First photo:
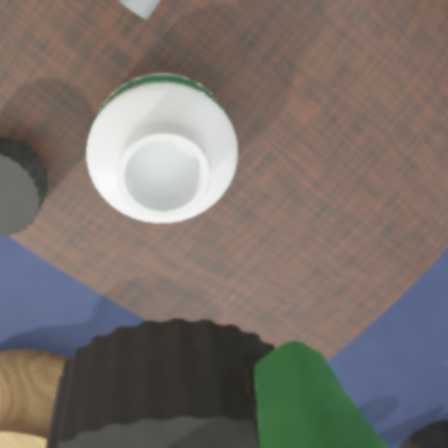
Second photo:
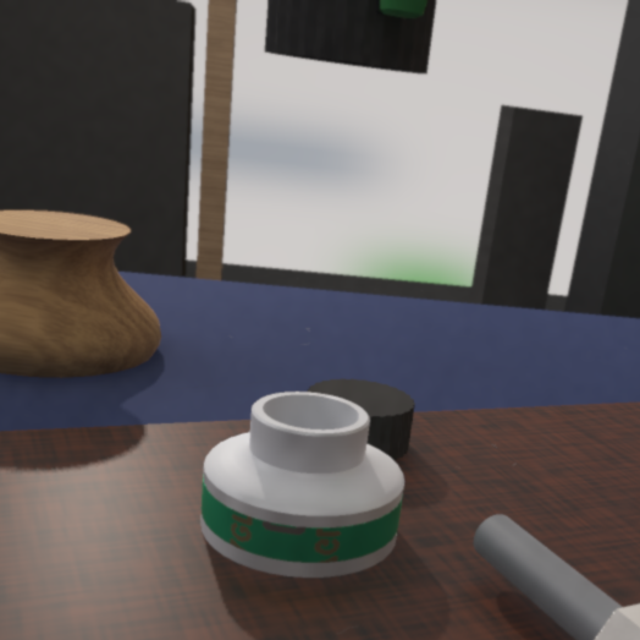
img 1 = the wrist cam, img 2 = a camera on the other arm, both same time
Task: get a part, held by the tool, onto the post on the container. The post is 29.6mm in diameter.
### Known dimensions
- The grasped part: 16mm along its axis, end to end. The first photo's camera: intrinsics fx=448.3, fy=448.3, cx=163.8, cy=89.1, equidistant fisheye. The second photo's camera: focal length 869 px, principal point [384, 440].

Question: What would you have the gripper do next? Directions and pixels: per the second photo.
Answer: It's lined up and straight, so slide it straight on.
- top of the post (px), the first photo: [163, 177]
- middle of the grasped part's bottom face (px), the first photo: [174, 396]
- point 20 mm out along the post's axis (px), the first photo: [165, 209]
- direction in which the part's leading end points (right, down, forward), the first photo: [-0.02, -0.25, 0.97]
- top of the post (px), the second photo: [311, 411]
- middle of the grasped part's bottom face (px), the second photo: [346, 63]
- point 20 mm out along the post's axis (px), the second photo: [319, 333]
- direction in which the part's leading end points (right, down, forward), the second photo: [-0.12, 0.92, 0.37]
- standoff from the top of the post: 80.3 mm
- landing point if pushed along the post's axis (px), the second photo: [311, 411]
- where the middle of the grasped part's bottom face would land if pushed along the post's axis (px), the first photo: [163, 177]
